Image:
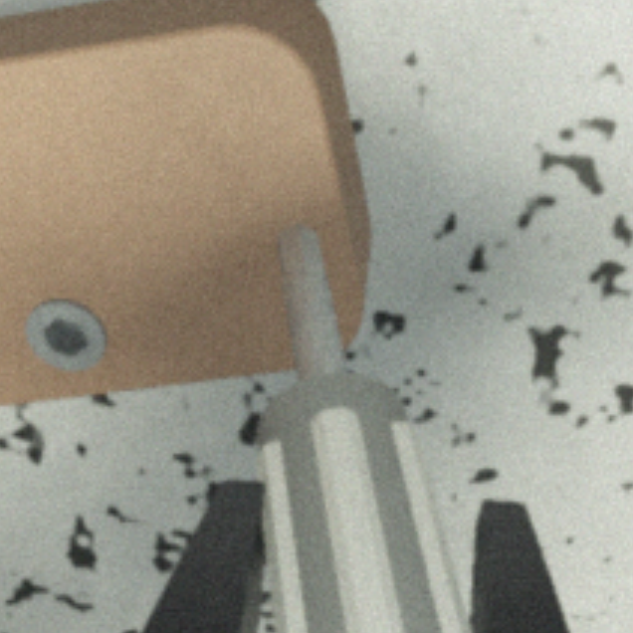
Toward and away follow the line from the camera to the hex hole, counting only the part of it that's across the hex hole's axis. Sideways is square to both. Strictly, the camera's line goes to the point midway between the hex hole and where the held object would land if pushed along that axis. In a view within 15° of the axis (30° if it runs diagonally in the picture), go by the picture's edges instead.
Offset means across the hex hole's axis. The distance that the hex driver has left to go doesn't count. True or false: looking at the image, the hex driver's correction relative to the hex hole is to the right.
False

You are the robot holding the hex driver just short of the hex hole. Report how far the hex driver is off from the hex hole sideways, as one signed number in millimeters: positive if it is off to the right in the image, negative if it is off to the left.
+26.1 mm

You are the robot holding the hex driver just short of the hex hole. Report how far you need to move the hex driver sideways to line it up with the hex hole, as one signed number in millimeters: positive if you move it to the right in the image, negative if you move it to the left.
-26.1 mm

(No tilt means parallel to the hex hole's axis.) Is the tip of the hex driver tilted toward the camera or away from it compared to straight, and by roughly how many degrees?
Toward the camera, 4°

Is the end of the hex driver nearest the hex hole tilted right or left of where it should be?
left

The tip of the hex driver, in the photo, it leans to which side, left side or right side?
left

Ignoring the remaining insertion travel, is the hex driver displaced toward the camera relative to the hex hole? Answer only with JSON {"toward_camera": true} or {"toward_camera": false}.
{"toward_camera": true}

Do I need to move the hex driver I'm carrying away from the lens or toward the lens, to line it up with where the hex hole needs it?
I need to move it away from the lens.

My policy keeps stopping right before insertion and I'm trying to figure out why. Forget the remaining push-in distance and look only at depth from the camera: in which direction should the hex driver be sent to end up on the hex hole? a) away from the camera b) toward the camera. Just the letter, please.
a

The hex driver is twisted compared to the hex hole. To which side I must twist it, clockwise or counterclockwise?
Counterclockwise

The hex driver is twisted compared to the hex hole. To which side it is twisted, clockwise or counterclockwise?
Clockwise
